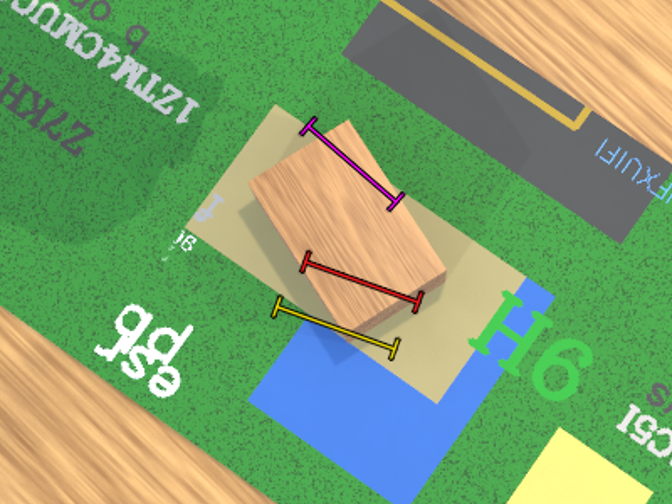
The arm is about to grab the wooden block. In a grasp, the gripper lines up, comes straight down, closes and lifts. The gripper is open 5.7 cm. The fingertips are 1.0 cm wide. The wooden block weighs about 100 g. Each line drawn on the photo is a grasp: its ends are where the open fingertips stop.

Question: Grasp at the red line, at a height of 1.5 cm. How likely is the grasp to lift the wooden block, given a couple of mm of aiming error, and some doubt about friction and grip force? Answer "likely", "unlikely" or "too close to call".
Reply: unlikely
